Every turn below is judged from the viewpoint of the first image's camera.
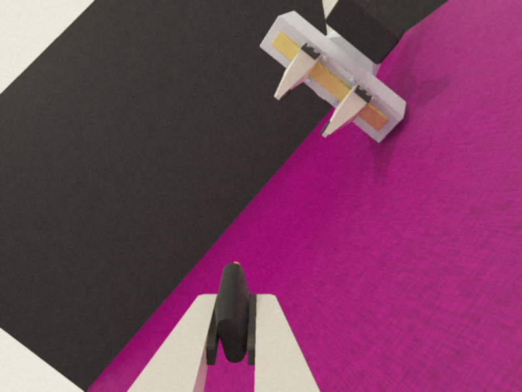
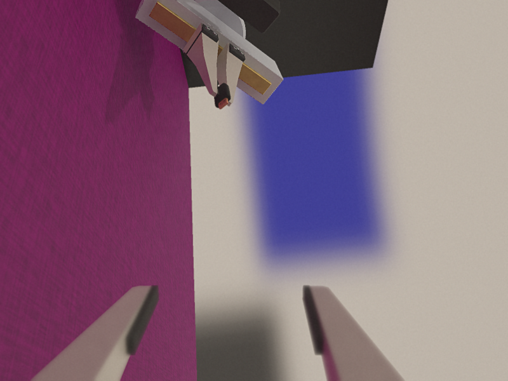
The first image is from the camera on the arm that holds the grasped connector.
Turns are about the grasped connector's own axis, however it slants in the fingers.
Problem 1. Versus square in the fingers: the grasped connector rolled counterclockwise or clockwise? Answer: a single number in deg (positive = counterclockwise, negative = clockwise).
14
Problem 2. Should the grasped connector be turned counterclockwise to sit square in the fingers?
No
